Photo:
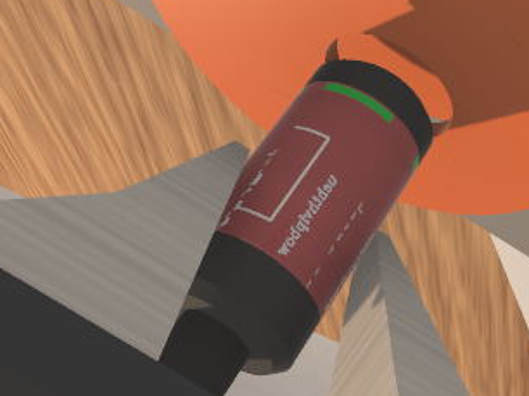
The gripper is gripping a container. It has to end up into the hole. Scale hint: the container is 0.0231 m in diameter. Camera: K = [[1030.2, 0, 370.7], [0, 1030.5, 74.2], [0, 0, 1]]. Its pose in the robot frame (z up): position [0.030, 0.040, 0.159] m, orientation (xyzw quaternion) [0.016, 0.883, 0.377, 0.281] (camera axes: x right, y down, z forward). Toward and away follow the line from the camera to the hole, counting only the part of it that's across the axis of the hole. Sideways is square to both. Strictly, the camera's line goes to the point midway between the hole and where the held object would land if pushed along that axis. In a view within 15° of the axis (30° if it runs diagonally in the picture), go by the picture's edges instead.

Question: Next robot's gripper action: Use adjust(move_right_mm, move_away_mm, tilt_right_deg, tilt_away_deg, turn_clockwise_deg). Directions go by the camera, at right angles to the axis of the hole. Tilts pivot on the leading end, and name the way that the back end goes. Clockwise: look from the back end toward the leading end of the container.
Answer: adjust(0.0, 0.0, 0, 0, 0)
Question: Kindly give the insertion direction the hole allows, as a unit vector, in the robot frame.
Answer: [0.00, 0.00, -1.00]
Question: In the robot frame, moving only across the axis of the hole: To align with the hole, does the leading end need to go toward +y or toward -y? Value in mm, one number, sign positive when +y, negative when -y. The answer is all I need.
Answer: 0
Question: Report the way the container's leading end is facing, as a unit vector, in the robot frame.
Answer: [0.00, 0.00, -1.00]
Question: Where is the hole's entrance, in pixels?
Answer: [387, 88]
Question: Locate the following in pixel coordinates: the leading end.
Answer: [378, 102]
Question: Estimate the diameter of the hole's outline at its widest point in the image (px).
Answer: 144
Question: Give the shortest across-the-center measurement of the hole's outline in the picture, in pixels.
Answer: 80
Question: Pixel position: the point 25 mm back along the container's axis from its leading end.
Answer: [301, 212]
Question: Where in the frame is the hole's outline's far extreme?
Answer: [365, 119]
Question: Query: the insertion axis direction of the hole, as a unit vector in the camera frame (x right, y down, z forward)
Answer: [0.48, -0.67, 0.56]
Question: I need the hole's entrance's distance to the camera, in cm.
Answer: 17.7 cm
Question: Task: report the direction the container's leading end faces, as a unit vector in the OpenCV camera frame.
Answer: [0.48, -0.67, 0.56]
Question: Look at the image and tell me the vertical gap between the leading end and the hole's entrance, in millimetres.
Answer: 3
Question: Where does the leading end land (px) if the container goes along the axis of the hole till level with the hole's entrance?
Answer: [387, 88]
